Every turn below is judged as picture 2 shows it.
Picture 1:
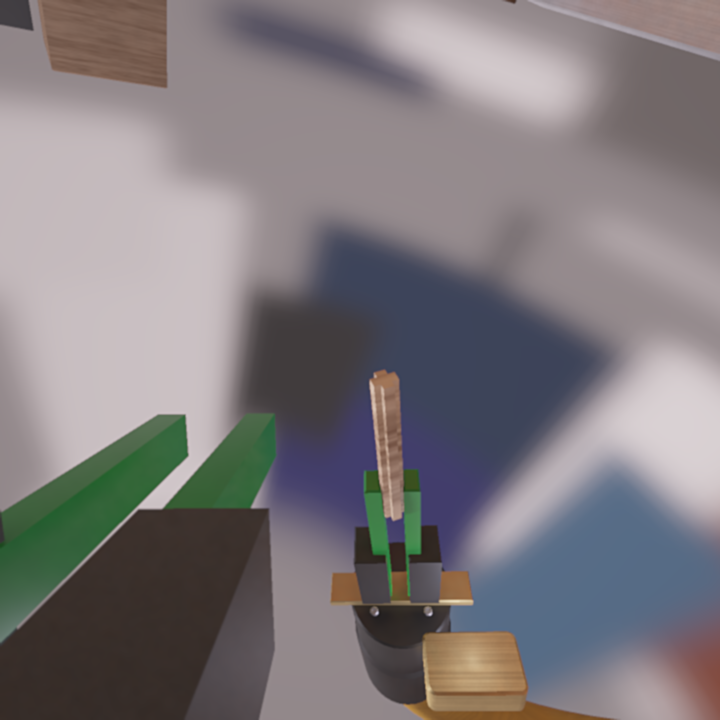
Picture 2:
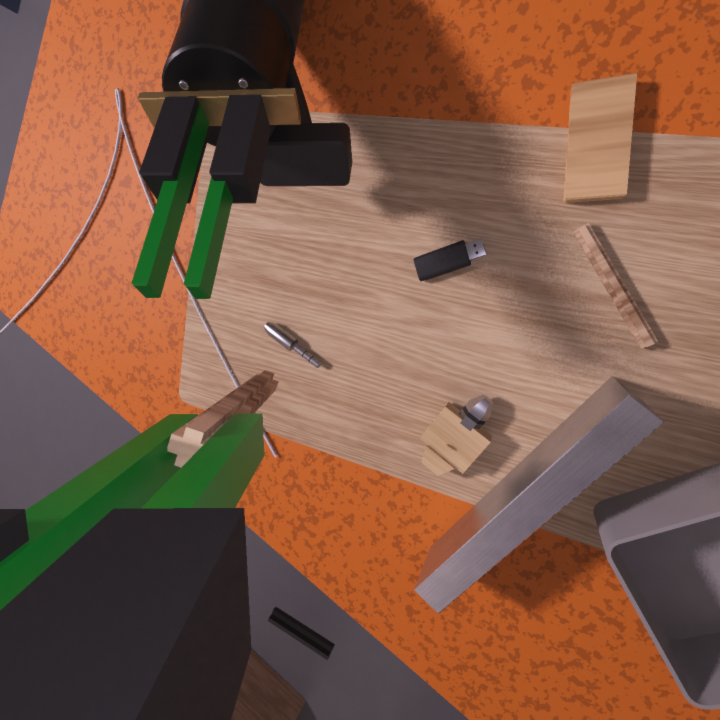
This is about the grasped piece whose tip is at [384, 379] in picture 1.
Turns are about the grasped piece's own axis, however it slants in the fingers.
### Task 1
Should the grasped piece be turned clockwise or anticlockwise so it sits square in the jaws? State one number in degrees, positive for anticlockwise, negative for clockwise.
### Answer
20
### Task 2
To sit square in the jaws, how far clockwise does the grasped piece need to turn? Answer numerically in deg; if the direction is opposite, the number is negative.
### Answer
-20
